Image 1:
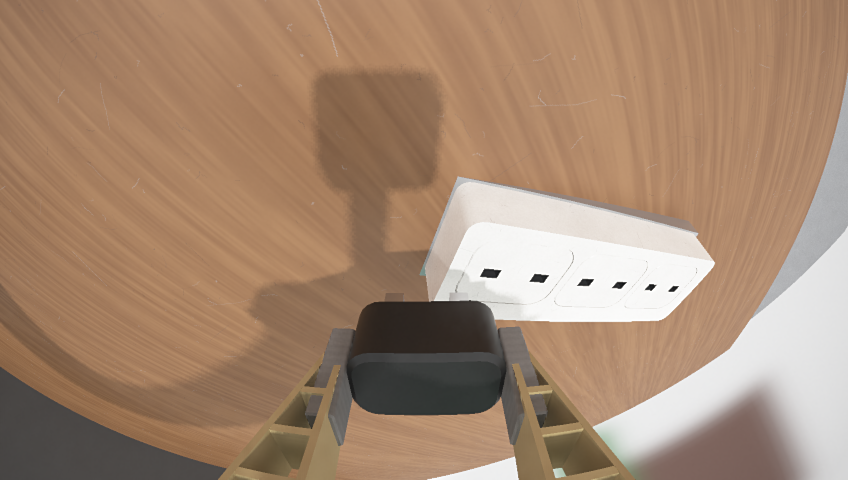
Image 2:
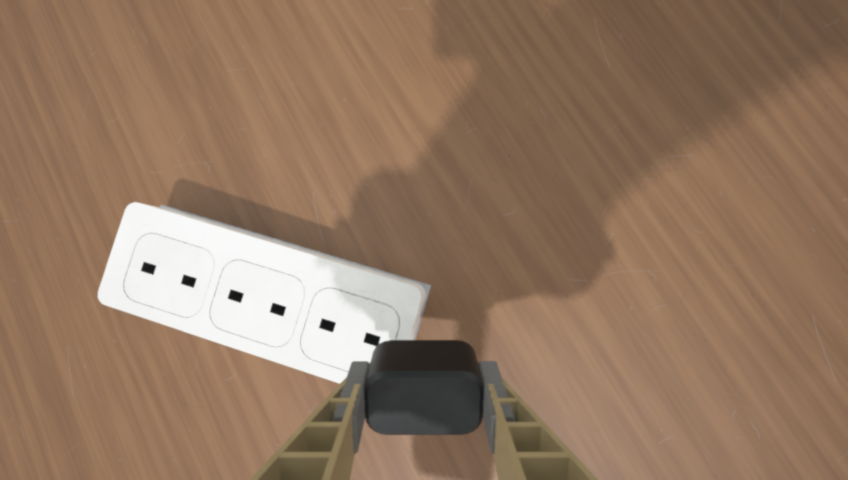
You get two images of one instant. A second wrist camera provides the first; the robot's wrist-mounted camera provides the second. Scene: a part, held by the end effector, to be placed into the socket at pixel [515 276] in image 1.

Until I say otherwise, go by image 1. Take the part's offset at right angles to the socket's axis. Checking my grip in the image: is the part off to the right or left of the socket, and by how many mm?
Left, 33.6 mm
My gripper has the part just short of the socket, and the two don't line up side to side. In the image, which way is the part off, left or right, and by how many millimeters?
Left, 33.6 mm
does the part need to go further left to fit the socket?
no
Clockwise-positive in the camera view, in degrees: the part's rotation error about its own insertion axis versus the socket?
-16°
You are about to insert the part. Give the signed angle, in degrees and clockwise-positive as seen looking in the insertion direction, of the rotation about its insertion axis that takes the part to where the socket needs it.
+16°
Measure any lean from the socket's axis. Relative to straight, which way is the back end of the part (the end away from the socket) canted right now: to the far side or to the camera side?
Camera side
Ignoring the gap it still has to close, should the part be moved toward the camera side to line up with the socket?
No
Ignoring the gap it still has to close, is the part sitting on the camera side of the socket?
Yes
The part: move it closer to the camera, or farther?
Farther
